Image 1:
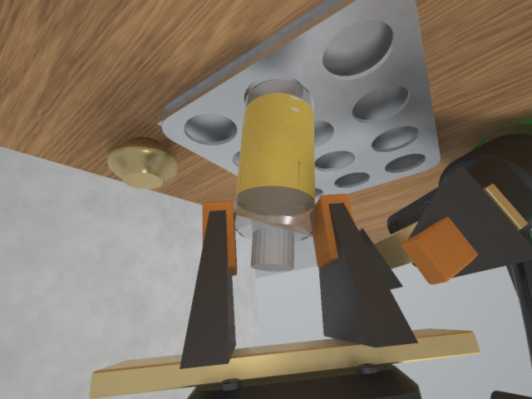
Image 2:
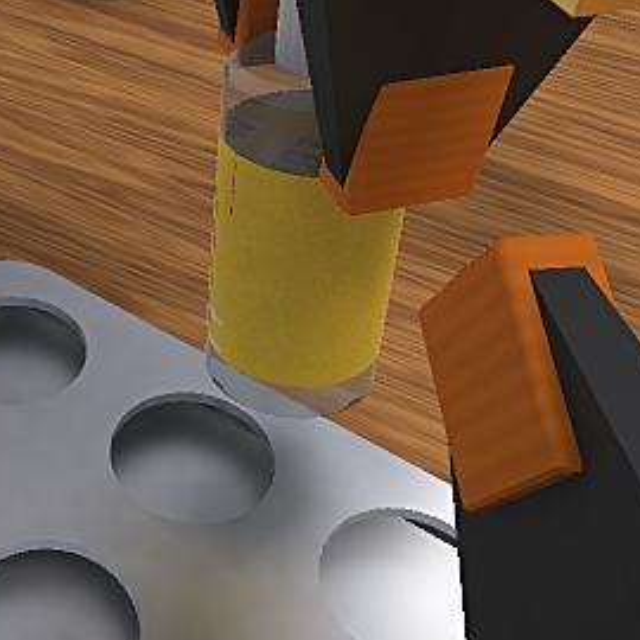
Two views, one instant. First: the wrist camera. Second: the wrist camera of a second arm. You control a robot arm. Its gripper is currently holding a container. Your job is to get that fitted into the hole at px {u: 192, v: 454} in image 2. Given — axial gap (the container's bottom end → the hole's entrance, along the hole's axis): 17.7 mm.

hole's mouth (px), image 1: (273,97)
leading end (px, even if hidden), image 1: (279,101)
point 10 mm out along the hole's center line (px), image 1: (275,113)
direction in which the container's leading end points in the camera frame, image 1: [0.05, -0.92, 0.39]
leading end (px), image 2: (287,371)
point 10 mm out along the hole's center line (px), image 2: (197,420)
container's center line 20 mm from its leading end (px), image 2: (298,280)
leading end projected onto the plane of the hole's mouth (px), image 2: (273,433)
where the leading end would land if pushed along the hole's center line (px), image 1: (275,71)
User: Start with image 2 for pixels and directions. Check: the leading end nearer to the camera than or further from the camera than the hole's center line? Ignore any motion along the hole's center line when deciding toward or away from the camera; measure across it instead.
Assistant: further
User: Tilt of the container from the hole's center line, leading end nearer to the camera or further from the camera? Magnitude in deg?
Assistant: 7° nearer
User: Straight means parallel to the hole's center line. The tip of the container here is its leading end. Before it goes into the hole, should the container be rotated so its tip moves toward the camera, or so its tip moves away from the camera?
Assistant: It should be rotated so its tip moves away from the camera.
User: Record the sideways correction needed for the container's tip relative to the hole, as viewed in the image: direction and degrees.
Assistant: Left, 4°
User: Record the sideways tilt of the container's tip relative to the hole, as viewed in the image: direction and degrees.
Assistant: Right, 4°
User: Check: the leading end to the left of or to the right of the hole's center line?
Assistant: right
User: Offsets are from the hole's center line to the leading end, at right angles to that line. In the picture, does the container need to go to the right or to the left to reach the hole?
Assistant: It needs to go to the left.
